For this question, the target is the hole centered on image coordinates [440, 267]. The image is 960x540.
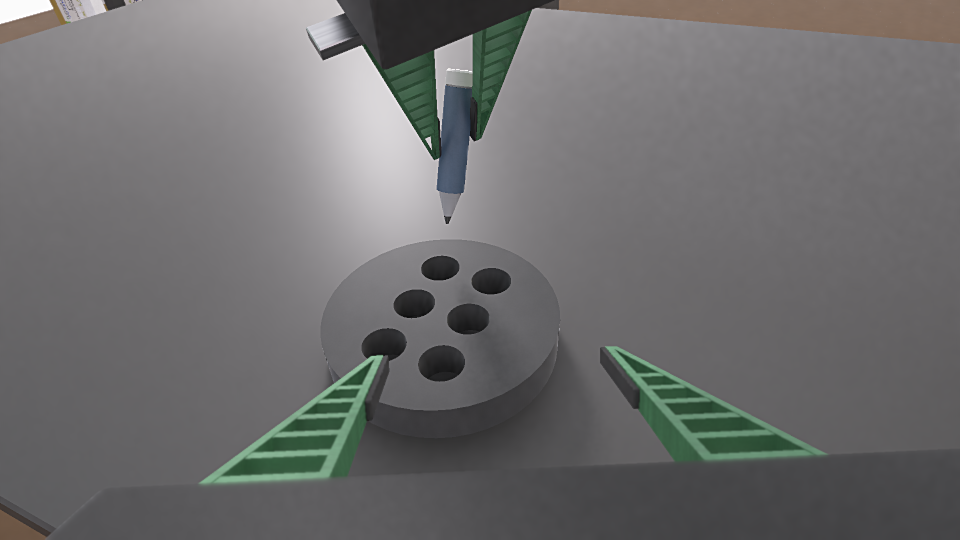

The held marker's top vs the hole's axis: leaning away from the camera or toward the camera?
Away
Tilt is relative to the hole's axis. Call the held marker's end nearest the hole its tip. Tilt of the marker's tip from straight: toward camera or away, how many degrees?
Toward, 18°
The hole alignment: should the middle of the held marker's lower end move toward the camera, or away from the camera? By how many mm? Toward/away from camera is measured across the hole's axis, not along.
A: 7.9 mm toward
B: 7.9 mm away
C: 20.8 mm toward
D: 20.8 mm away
C
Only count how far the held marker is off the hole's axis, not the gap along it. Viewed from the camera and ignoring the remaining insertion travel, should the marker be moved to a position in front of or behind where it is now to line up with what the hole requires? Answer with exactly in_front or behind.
in_front
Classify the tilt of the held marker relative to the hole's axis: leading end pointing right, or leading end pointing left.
Left
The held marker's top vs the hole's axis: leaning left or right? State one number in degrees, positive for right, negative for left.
10
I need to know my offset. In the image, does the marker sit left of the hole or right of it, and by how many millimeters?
Right of it, 6.7 mm
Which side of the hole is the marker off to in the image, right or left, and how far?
Right, 6.7 mm
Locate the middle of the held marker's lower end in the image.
[447, 223]
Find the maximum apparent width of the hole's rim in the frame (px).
39 px
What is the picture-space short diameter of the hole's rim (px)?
25 px
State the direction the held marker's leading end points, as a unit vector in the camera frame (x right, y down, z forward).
[-0.11, 0.93, 0.36]
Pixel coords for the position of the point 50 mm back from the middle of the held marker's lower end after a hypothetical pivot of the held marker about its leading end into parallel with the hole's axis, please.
[441, 151]
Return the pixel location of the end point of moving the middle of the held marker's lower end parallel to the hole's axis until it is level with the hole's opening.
[449, 246]
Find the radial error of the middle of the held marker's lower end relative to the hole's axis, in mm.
21.9 mm
